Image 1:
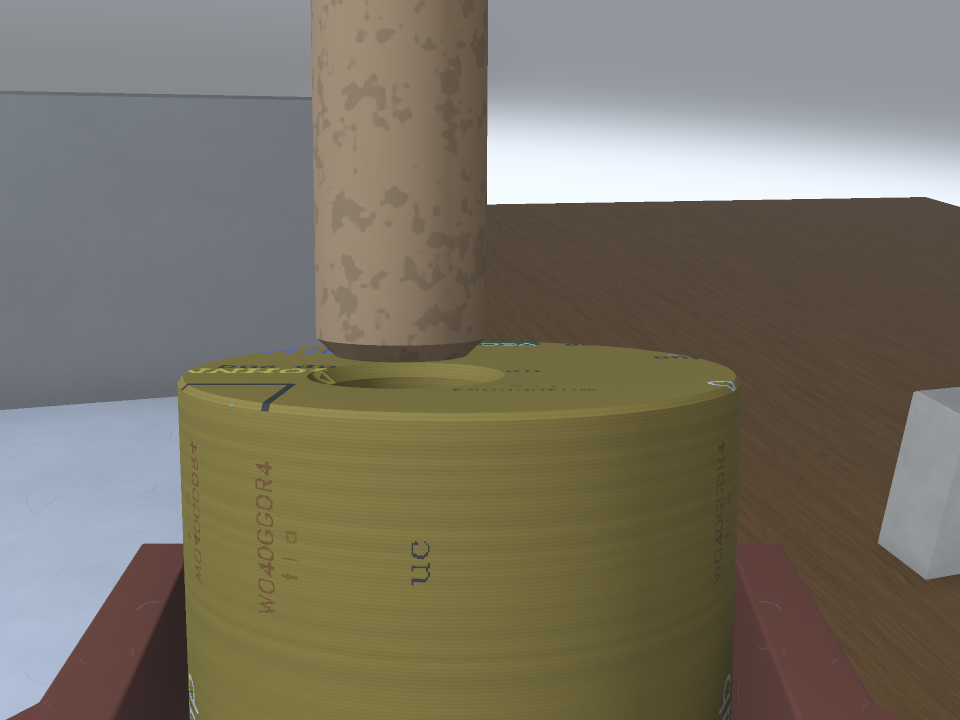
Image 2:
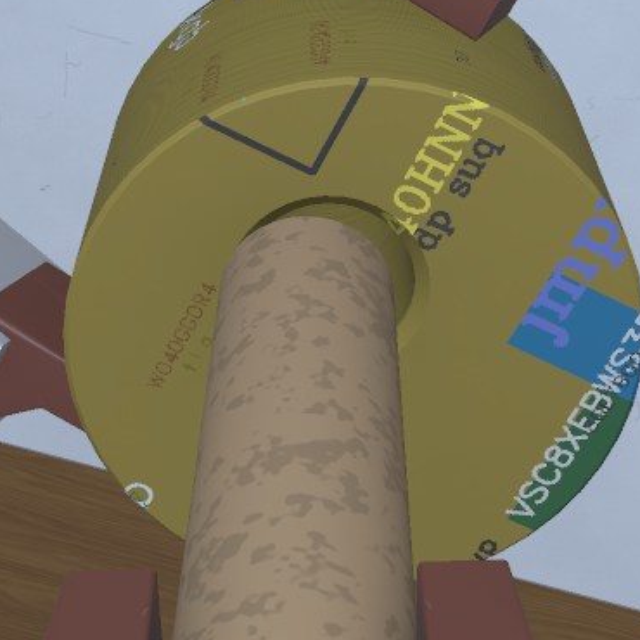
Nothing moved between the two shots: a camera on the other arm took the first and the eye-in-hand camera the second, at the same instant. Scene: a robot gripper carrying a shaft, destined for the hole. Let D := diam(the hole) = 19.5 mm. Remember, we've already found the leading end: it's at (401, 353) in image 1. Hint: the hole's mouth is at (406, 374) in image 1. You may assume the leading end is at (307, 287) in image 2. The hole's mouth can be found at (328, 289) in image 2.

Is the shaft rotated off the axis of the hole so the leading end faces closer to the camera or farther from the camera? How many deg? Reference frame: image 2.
0°

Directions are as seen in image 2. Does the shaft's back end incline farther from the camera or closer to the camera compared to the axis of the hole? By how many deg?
0°
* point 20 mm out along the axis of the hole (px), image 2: (330, 378)

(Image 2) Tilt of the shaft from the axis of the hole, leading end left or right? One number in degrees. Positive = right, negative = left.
1
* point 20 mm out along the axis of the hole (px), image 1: (404, 198)
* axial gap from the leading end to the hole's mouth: 2.7 mm

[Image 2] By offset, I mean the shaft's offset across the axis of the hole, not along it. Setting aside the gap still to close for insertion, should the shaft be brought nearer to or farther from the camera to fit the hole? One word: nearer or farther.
farther

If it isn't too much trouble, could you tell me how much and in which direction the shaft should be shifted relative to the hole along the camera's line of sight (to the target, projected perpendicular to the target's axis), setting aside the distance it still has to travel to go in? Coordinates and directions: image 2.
1.6 mm away from the camera

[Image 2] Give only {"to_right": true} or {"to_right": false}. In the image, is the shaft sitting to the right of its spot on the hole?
{"to_right": false}

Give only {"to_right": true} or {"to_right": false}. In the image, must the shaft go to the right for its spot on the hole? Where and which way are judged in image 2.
{"to_right": true}
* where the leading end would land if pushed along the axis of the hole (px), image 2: (307, 276)
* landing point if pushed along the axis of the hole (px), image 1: (401, 377)
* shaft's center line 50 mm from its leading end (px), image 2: (298, 560)
